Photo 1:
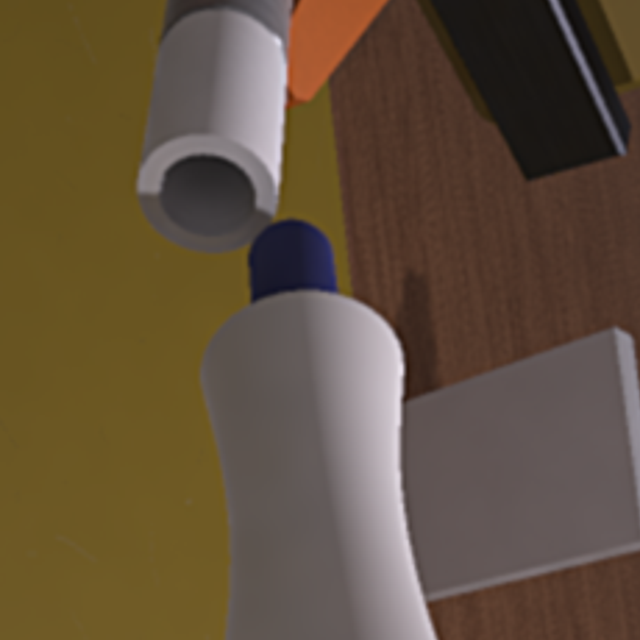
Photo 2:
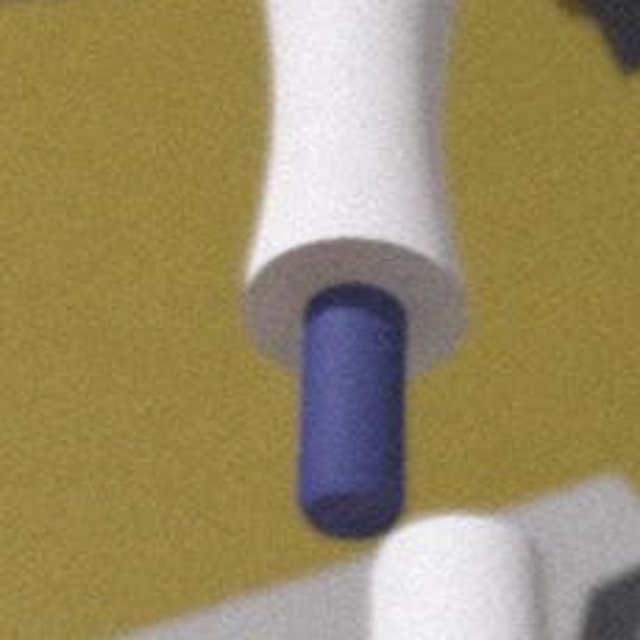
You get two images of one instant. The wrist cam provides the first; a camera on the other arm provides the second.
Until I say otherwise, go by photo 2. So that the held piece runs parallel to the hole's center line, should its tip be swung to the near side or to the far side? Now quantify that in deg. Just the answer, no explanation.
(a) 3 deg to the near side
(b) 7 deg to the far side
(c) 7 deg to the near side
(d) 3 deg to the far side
c
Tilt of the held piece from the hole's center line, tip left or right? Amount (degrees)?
0 deg
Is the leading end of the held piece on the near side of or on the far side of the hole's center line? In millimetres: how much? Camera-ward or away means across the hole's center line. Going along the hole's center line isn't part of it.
near side, 3.1 mm
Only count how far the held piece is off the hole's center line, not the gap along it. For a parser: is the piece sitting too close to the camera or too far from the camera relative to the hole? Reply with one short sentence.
It is too close to the camera.
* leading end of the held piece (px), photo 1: (289, 250)
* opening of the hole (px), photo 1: (207, 196)
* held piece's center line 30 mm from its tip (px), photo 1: (319, 555)
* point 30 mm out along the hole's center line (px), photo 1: (170, 523)
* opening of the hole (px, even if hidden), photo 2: (458, 571)
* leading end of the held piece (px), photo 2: (351, 517)
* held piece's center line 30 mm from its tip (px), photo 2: (359, 111)
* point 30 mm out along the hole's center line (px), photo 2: (447, 214)
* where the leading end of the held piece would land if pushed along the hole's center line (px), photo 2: (351, 538)
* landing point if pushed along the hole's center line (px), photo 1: (290, 236)
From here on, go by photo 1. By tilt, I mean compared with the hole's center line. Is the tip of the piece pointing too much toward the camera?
No
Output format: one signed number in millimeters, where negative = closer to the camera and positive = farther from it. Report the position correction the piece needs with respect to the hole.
-2.7
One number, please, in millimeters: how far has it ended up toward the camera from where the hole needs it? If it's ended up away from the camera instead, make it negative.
-2.7 mm
